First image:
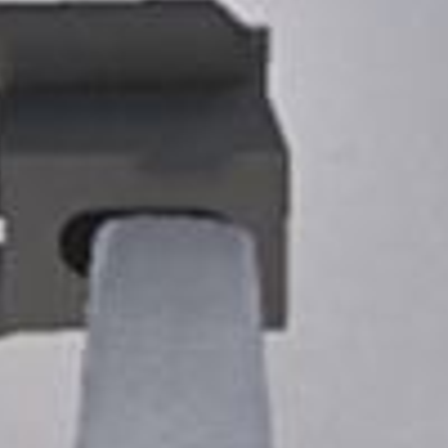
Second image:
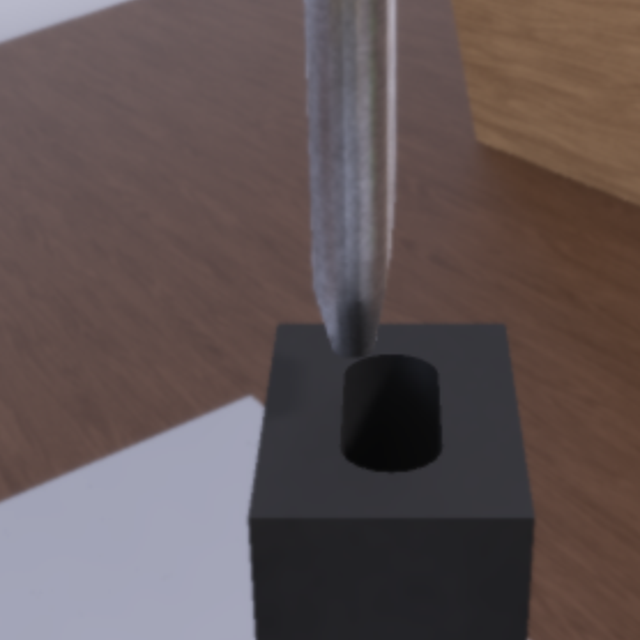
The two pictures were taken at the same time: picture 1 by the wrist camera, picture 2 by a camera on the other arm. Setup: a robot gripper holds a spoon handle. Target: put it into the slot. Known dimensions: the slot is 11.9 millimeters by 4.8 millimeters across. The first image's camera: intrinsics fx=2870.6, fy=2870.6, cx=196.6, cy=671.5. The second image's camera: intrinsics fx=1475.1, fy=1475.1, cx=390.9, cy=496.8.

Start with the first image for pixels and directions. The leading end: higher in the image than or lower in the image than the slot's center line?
higher

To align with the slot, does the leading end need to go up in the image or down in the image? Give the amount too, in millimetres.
down, 1.7 mm

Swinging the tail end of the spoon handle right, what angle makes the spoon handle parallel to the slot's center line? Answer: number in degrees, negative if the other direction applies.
3

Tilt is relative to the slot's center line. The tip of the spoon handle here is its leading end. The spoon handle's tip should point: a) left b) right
a

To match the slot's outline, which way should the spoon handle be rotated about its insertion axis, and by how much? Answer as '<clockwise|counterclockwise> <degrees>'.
counterclockwise 3

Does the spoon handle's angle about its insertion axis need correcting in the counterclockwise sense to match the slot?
Yes.

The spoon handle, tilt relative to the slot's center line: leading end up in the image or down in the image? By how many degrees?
0°
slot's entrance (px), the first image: [146, 243]
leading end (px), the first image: [175, 232]
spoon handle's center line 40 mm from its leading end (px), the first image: [174, 420]
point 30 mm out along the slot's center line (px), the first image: [165, 374]
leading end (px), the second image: [356, 326]
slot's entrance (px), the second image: [391, 409]
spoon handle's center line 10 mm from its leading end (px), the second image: [353, 126]
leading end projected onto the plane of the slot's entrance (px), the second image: [357, 391]
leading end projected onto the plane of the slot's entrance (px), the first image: [172, 218]

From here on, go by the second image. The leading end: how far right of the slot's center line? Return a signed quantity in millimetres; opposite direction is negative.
-1.7

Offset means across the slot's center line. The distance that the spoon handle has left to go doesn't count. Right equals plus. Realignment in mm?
1.7 mm
